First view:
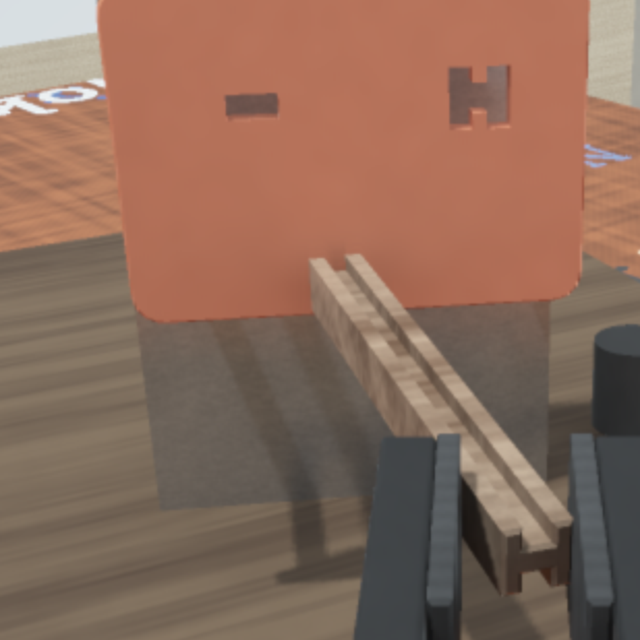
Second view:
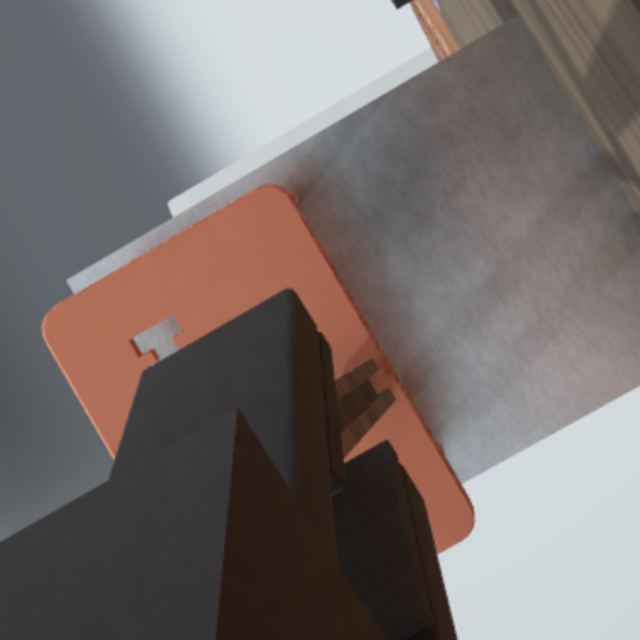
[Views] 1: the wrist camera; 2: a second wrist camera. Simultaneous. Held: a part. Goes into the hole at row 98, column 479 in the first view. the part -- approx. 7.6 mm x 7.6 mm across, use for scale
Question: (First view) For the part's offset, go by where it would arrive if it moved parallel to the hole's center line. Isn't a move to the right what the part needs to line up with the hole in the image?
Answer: Yes
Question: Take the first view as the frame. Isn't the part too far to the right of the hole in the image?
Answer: No
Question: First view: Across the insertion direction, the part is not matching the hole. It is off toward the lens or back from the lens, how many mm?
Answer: Back from the lens, 17 mm.
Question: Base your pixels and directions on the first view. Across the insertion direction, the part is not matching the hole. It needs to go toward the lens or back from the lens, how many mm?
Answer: Toward the lens, 17 mm.
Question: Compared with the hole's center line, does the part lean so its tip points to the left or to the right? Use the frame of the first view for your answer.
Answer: Left
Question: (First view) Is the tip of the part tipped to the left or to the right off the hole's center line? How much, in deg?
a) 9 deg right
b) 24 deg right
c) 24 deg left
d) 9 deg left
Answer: d
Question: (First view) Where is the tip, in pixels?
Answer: (335, 280)
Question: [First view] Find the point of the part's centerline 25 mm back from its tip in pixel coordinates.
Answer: (380, 343)
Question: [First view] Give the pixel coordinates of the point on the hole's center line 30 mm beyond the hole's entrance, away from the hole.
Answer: (517, 157)
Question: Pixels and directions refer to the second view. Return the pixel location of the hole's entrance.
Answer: (164, 350)
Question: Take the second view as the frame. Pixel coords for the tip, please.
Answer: (364, 389)
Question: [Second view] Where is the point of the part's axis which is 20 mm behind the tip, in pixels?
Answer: (349, 401)
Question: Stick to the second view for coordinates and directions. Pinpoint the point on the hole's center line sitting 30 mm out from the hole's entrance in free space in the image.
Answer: (126, 394)
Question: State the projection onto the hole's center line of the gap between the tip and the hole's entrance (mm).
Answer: 1 mm
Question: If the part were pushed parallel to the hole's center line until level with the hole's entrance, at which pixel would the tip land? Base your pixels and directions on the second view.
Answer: (364, 388)
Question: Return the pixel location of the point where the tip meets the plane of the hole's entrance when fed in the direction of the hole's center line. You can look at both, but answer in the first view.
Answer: (334, 278)
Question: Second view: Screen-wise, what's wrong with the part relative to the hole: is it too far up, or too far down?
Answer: It's too far down on the screen.
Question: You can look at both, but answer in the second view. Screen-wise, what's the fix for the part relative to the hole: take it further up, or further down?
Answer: Take it further up on the screen.
